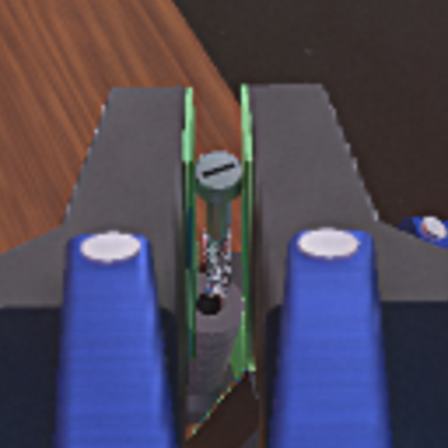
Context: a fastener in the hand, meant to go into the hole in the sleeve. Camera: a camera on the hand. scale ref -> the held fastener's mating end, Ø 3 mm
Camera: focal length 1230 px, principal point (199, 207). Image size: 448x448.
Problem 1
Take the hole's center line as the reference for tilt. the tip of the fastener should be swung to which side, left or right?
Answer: left
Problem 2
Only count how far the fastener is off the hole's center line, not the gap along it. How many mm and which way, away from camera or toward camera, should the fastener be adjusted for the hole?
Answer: 3 mm away from the camera.
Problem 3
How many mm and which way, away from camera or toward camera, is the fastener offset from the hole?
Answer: 3 mm toward the camera.
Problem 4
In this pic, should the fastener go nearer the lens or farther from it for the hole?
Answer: Farther
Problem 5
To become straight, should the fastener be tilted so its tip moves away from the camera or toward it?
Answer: It should be tilted so its tip moves toward the camera.
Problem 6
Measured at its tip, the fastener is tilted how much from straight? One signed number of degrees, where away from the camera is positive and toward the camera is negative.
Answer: +5°
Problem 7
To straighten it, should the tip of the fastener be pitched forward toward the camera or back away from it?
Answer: The tip should be pitched forward toward the camera.
